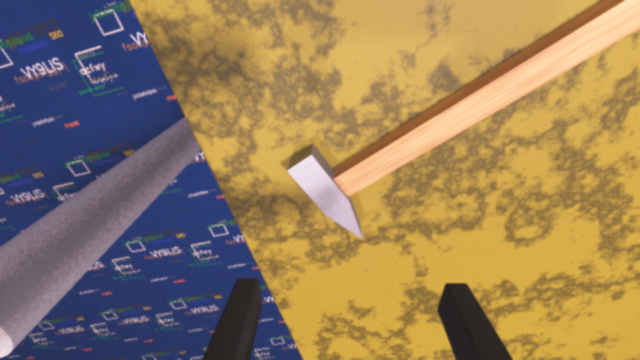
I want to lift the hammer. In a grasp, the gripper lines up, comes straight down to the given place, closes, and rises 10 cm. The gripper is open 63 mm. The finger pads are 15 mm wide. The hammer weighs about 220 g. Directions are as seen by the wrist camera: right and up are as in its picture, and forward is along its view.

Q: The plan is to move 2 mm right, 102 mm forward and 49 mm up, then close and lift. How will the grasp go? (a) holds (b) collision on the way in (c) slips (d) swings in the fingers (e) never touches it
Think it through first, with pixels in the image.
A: Open fingertips: (292, 167) and (382, 168)
Their height above the table: 8 mm
Way in: a finger hits the hammer at (287, 170).
Answer: b

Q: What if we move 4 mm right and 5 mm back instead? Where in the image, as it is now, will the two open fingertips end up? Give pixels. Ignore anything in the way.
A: (268, 299) and (458, 304)

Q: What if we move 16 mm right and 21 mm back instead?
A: (301, 321) and (527, 327)

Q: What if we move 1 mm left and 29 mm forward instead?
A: (272, 267) and (412, 271)

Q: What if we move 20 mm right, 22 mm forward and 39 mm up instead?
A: (317, 182) and (465, 185)
